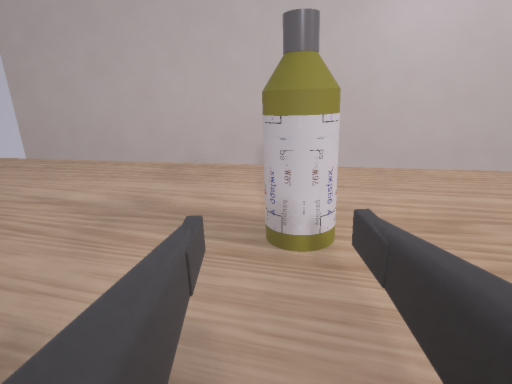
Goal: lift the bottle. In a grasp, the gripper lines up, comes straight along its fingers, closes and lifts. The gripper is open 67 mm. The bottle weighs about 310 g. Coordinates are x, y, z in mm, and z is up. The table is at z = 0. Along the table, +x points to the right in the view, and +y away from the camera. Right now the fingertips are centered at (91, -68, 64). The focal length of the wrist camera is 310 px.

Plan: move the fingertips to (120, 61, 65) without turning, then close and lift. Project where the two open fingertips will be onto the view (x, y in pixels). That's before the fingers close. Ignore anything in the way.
(261, 169) and (340, 166)

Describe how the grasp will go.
It's held firmly, and lifts cleanly.
